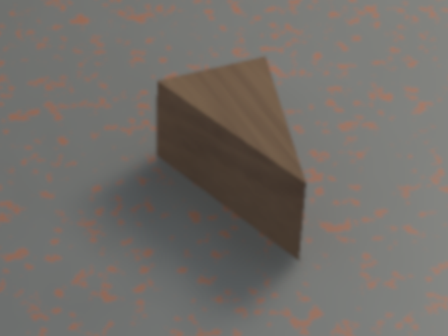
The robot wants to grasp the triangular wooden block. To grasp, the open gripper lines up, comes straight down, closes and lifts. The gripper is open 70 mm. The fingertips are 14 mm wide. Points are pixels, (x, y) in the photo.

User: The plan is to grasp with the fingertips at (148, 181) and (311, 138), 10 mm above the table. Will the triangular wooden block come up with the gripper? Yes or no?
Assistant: Yes
